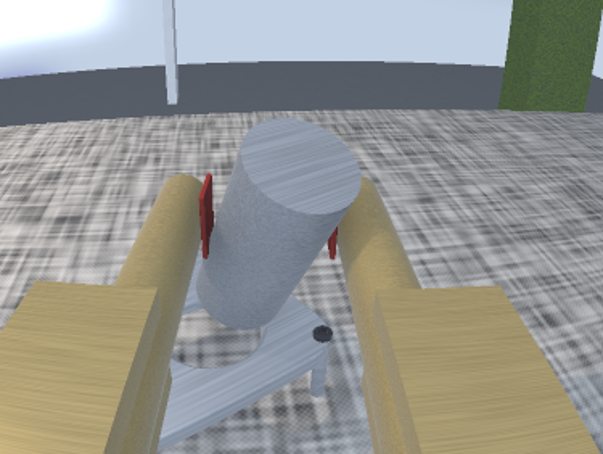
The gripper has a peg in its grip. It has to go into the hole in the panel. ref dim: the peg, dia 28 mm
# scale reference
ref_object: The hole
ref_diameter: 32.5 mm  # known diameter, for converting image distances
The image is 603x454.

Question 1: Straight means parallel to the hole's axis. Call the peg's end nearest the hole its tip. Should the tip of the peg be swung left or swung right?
It should be swung right.
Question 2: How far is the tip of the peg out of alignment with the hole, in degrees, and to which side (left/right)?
13 degrees, left
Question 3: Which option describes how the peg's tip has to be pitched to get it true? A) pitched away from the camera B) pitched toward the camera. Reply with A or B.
B
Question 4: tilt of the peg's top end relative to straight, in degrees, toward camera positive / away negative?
+24°
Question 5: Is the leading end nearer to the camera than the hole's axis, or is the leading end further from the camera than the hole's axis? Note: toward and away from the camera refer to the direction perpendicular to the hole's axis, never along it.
Further
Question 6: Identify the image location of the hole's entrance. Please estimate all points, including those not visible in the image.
(211, 327)
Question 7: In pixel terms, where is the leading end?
(240, 288)
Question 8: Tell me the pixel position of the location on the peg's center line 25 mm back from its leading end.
(261, 246)
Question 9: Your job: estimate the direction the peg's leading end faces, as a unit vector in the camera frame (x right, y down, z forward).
[-0.29, 0.62, 0.73]
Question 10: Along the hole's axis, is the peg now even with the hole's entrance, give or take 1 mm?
No
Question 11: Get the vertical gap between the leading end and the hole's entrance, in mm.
13.9
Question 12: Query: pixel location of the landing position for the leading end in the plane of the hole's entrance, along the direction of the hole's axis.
(241, 320)
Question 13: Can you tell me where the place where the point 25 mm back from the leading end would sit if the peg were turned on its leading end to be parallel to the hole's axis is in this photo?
(237, 220)
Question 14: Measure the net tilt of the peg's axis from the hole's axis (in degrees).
27
